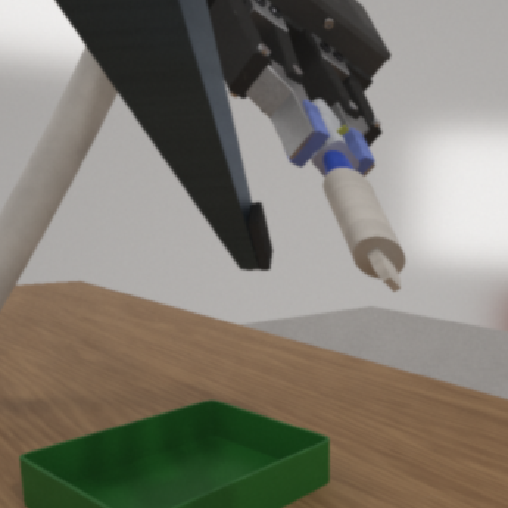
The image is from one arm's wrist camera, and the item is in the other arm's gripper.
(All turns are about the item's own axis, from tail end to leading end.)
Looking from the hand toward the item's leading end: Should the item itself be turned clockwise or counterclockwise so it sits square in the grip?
Clockwise

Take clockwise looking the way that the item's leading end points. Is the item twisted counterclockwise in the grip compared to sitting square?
Yes

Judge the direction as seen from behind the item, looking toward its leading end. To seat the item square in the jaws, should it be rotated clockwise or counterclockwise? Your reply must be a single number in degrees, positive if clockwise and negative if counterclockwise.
18
